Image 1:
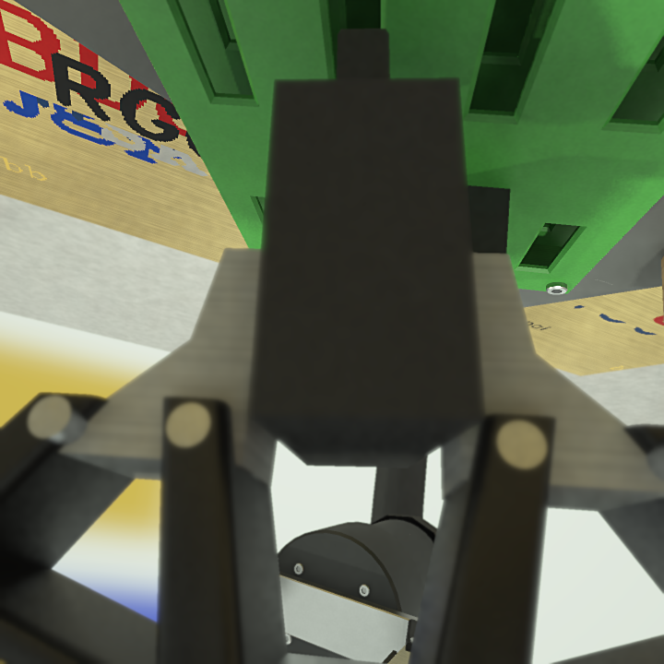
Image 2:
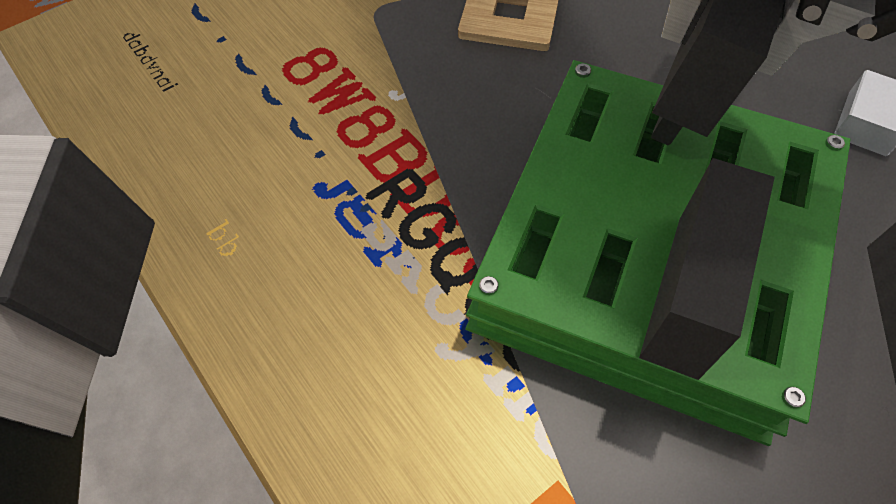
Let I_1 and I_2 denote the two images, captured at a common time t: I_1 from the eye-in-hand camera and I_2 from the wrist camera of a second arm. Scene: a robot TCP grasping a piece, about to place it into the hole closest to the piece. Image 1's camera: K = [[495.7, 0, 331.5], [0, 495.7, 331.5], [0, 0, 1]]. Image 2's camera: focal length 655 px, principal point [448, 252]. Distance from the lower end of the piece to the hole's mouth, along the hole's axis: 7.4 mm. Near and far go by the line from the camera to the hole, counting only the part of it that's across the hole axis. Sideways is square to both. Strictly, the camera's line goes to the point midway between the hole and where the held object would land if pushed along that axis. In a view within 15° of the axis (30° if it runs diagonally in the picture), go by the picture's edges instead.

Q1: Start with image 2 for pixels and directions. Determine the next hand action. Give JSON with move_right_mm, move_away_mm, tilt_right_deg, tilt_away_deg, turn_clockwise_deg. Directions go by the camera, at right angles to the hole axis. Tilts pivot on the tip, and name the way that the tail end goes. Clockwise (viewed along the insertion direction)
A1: {"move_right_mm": -2.2, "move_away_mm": -0.1, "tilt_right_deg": -8, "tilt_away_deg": -2, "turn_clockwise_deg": -3}
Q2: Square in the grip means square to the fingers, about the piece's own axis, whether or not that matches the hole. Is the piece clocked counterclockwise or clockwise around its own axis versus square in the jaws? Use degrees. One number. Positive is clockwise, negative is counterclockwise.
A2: 2.8
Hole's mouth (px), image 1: [355, 54]
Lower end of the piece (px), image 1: [361, 89]
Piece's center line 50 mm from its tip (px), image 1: [360, 377]
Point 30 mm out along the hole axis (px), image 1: [327, 204]
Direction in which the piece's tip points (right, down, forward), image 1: [0.02, -0.94, 0.33]
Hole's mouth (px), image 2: [656, 131]
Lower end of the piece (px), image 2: [667, 120]
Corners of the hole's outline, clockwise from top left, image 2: [653, 104], [676, 110], [659, 161], [636, 154]
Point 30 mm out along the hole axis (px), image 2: [680, 72]
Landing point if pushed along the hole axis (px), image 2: [662, 133]
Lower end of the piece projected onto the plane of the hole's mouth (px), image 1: [367, 55]
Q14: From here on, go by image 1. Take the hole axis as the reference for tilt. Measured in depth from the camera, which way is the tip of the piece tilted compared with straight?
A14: Away from the camera
